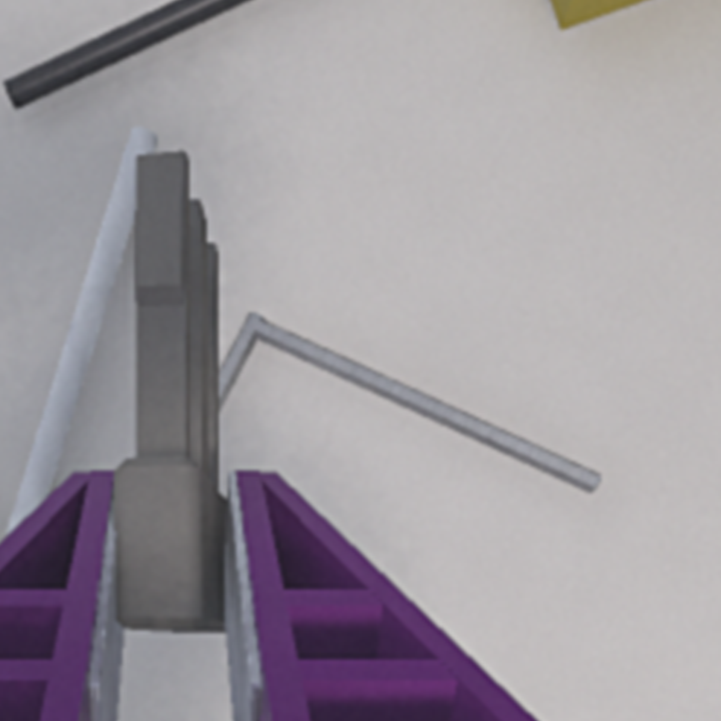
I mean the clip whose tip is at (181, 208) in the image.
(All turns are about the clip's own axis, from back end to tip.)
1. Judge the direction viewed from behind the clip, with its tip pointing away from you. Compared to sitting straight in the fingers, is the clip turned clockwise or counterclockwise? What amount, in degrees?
Counterclockwise, 10°
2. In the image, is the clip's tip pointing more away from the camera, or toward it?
Away
